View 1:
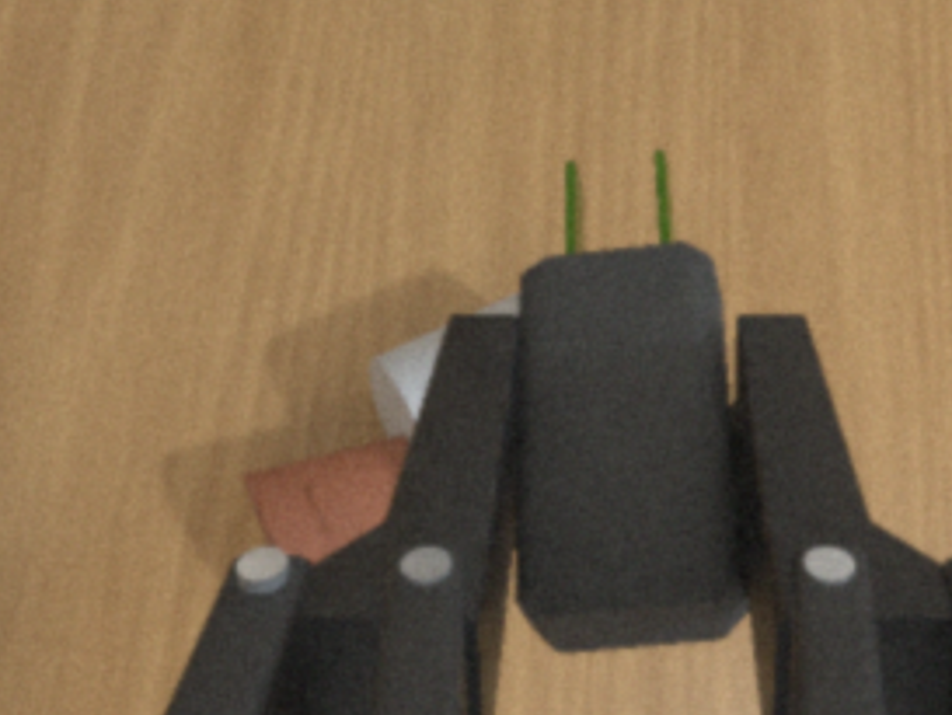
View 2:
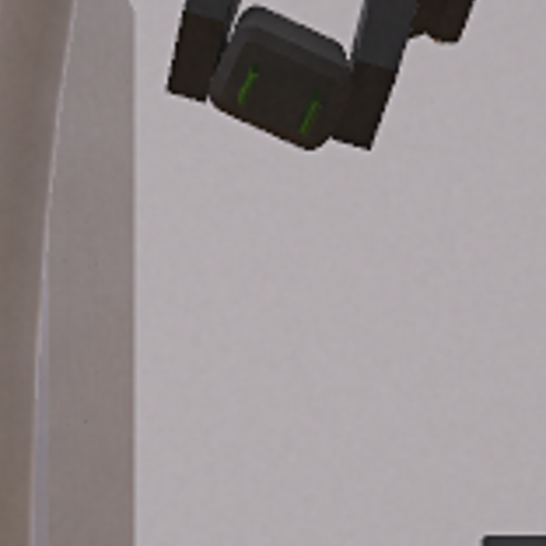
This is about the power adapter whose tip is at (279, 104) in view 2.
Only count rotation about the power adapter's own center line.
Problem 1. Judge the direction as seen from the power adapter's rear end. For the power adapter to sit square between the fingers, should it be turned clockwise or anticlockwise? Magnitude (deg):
Clockwise, 9.1°
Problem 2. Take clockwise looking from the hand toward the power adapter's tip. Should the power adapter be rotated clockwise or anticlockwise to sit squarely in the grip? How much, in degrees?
Clockwise, 9.1°
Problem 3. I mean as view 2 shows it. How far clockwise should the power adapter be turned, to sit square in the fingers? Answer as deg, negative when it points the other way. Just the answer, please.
-9.1
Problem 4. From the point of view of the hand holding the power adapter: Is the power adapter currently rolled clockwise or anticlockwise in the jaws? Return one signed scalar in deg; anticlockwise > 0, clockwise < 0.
9.1
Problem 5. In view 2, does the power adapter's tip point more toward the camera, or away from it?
Toward
